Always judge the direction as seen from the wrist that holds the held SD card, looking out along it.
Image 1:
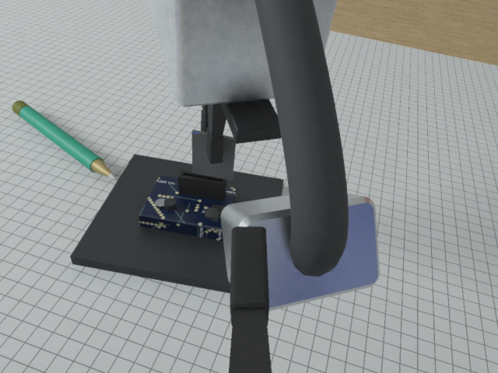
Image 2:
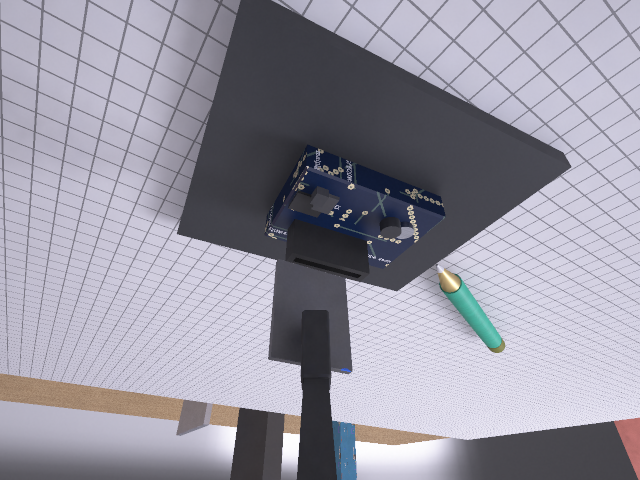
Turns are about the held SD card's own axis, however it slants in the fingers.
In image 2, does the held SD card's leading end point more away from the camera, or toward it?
away
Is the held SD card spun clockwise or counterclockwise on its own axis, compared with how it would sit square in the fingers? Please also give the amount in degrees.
clockwise, 26°
